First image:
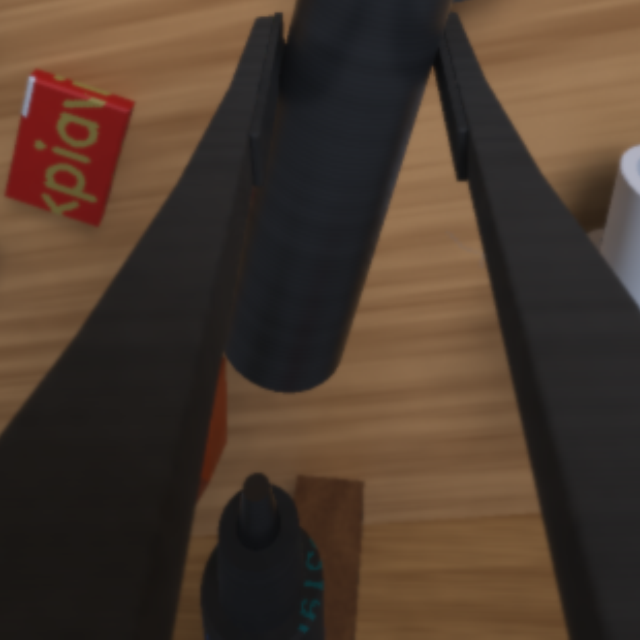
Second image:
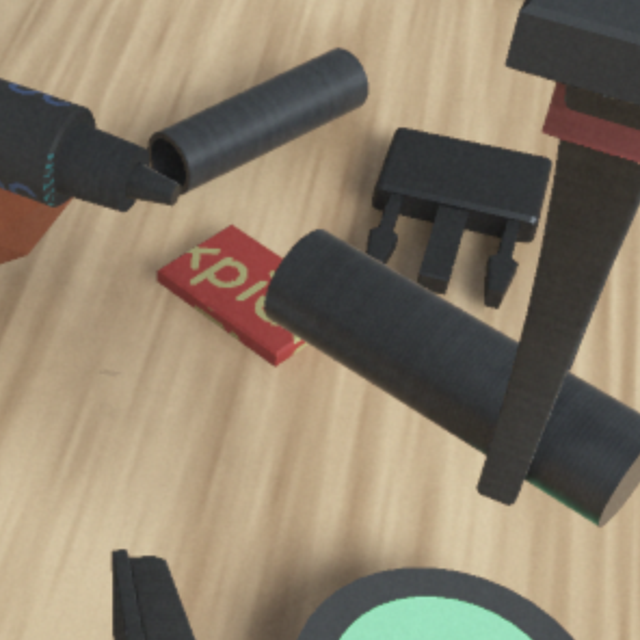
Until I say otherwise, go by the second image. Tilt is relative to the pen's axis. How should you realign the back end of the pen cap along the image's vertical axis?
Tilt it up
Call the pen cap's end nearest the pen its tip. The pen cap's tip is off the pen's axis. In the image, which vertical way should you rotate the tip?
Down
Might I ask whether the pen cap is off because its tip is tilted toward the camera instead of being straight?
No
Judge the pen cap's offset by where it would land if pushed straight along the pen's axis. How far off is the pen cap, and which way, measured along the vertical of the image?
5 mm toward the bottom
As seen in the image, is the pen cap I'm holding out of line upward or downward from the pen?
downward
